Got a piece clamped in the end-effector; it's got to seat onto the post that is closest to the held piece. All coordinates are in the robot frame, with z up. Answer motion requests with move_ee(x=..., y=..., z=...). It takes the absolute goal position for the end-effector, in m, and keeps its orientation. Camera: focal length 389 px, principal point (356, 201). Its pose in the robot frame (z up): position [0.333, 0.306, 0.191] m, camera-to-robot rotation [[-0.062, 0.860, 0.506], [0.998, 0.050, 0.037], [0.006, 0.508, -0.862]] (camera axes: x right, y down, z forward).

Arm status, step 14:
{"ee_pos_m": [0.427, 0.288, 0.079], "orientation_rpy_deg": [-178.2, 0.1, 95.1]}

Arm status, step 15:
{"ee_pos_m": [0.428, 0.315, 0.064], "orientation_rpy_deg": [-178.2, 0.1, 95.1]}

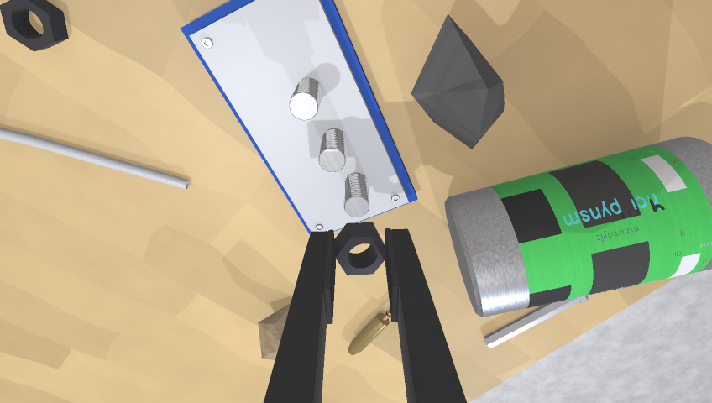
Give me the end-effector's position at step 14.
[0.427, 0.288, 0.079]

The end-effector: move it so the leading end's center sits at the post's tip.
move_ee(x=0.422, y=0.314, z=0.046)

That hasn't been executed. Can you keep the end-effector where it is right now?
move_ee(x=0.428, y=0.315, z=0.064)
